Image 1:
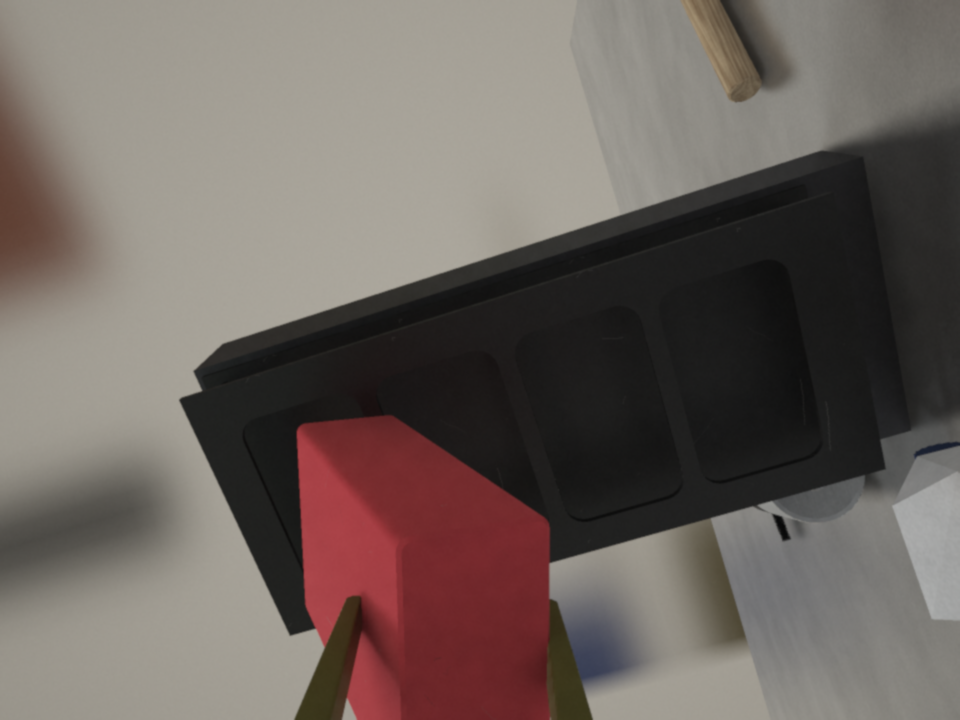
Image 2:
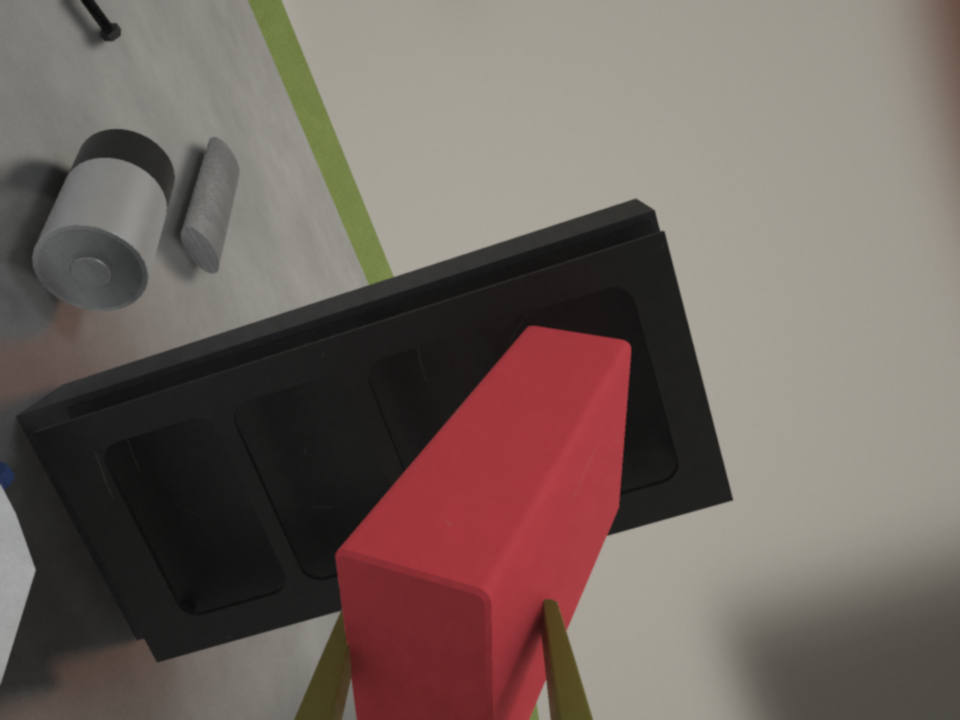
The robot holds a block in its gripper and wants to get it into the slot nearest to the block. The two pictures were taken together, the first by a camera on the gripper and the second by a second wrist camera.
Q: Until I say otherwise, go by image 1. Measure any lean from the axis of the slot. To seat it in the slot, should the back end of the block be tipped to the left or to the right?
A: left
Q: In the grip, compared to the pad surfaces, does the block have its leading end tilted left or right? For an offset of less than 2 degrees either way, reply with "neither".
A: Left
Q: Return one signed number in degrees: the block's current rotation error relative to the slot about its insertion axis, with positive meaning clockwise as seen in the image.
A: 19
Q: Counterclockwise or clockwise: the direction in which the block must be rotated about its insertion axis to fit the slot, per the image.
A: counterclockwise
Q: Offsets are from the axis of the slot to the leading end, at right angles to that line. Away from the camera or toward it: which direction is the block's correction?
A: Away from the camera.
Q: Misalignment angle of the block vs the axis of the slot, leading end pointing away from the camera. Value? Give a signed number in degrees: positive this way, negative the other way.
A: +17
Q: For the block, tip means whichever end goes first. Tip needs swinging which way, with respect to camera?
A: Toward the camera.
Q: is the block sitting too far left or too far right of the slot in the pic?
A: too far right
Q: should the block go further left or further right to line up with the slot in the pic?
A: further left
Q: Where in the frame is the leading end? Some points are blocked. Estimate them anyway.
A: (351, 512)
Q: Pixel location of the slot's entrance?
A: (332, 498)
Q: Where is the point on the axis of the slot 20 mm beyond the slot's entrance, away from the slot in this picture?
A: (317, 539)
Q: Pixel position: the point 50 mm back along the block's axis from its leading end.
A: (413, 592)
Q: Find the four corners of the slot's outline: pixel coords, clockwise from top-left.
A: (235, 424), (352, 387), (424, 568), (314, 599)
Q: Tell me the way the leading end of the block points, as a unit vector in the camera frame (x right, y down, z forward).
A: [-0.38, -0.13, 0.92]
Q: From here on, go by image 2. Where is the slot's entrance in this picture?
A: (595, 401)
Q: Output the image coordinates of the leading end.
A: (573, 421)
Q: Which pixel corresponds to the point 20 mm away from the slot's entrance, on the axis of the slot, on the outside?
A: (607, 433)
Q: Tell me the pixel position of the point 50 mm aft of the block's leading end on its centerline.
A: (495, 554)
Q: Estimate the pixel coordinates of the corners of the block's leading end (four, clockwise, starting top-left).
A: (528, 326), (629, 342), (616, 509), (526, 488)
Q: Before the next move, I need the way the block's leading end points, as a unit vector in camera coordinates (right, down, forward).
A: [0.39, -0.43, 0.81]
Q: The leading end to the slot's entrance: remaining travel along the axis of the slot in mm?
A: 9.4 mm
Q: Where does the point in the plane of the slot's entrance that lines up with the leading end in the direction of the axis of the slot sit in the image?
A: (569, 406)
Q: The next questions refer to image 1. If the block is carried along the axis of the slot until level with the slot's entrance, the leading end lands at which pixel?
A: (356, 494)
